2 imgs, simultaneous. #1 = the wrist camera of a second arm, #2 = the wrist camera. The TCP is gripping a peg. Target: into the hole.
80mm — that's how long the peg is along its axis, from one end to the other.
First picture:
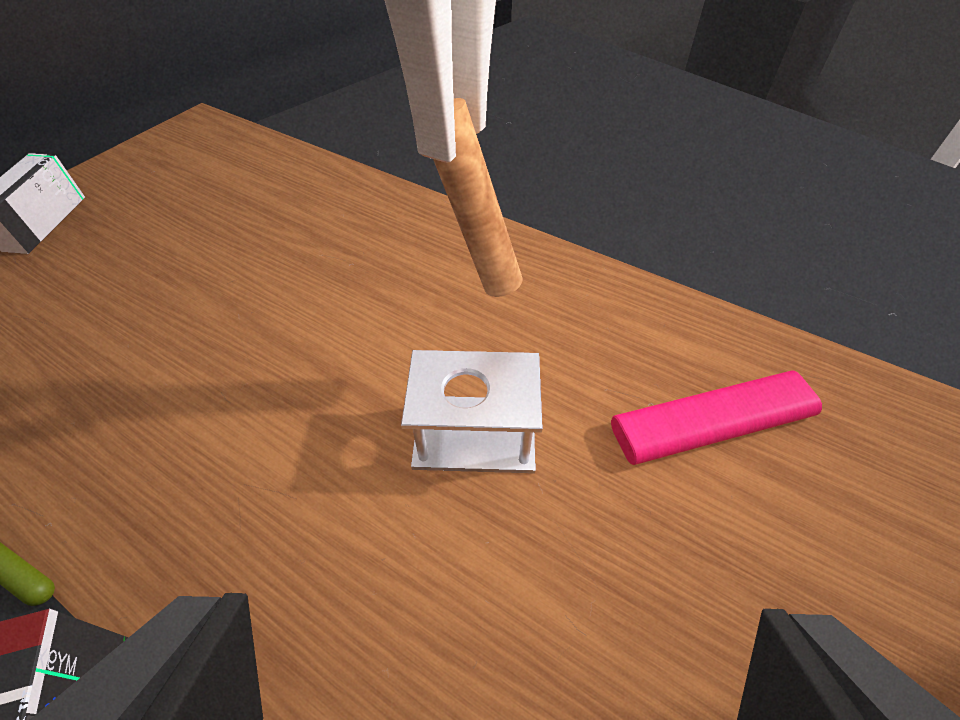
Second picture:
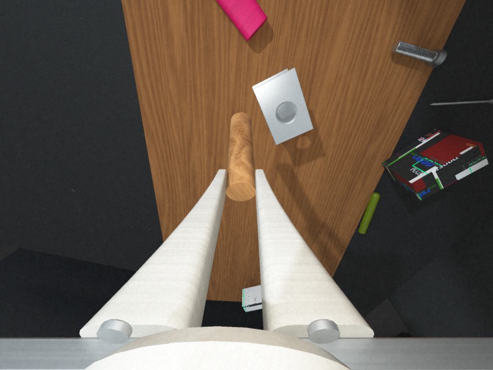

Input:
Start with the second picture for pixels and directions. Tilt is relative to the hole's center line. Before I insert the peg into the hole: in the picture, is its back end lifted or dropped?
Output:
Dropped

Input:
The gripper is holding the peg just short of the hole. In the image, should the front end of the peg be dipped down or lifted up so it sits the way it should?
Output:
down

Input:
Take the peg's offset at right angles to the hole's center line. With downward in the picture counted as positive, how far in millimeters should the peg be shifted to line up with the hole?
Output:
-3.3 mm

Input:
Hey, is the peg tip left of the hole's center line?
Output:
Yes

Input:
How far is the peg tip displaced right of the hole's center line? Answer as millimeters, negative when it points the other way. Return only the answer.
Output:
-44.3
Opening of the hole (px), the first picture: [465, 387]
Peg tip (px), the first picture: [503, 283]
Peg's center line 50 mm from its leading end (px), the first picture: [468, 185]
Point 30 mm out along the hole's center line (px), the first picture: [463, 344]
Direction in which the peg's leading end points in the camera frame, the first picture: [0.31, 0.68, 0.66]
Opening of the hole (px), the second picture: [286, 113]
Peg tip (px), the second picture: [240, 122]
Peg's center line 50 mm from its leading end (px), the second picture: [240, 159]
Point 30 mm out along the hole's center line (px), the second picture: [292, 119]
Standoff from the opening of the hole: 24.5 mm
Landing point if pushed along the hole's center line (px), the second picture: [241, 116]
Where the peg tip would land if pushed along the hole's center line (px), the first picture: [501, 319]

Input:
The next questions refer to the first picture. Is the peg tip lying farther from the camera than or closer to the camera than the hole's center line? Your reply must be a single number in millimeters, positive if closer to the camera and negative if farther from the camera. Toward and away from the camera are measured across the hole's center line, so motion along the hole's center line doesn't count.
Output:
-41.0

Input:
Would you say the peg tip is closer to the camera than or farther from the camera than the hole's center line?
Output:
Farther
